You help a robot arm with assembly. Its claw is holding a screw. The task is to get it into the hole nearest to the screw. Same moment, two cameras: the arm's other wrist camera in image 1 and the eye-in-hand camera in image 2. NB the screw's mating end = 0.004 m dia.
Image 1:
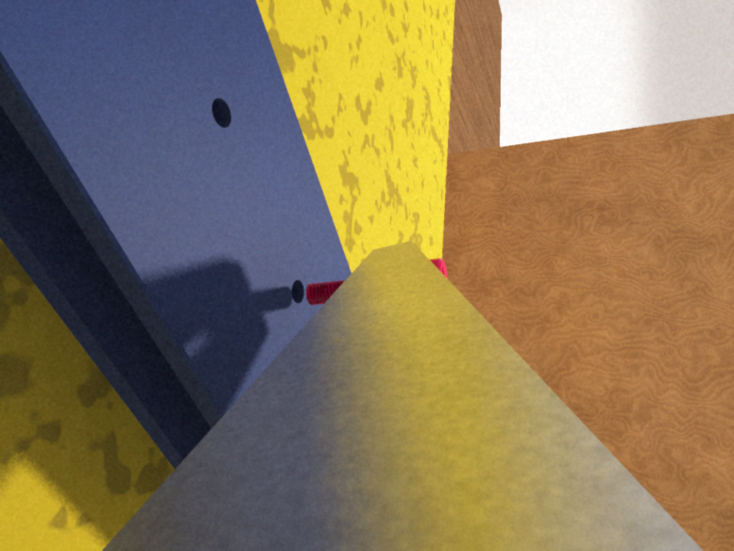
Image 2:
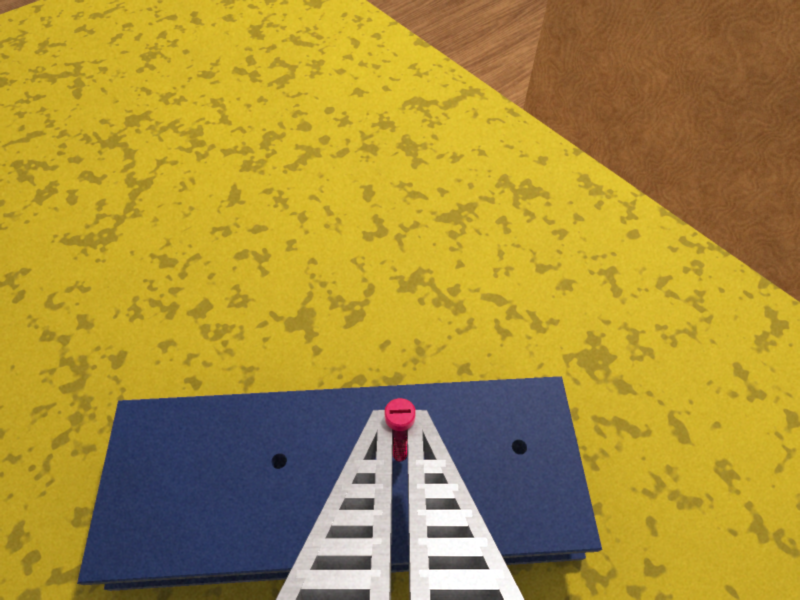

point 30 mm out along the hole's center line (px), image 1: (457, 286)
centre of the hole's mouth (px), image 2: (400, 454)

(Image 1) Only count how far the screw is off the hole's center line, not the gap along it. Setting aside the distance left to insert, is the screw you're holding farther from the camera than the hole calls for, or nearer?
Nearer

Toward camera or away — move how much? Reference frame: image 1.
1 mm away from the camera.
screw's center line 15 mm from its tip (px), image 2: (399, 429)
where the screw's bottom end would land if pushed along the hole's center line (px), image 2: (399, 458)
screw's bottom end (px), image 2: (399, 454)
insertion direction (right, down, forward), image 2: [0.00, 0.53, 0.85]
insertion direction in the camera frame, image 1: [-0.91, 0.04, 0.41]
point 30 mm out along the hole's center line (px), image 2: (400, 415)

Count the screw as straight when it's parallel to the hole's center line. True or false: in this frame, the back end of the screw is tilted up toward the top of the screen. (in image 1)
True

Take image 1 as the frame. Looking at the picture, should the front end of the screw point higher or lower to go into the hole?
higher
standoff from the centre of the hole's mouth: 3 mm
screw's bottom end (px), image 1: (310, 294)

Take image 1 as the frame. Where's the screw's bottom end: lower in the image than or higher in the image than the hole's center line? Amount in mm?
1 mm lower

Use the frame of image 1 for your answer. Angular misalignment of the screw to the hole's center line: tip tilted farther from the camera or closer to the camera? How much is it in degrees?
6 deg closer
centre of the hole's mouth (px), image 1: (298, 291)
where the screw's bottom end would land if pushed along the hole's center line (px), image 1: (294, 294)
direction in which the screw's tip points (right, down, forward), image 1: [-0.95, 0.11, 0.30]

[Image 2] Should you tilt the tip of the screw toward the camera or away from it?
away

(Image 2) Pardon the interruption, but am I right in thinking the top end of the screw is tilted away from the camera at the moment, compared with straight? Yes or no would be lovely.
Yes

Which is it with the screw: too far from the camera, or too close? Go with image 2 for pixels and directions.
Too close to the camera, 1 mm.

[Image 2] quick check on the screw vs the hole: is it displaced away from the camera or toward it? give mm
toward the camera, 1 mm
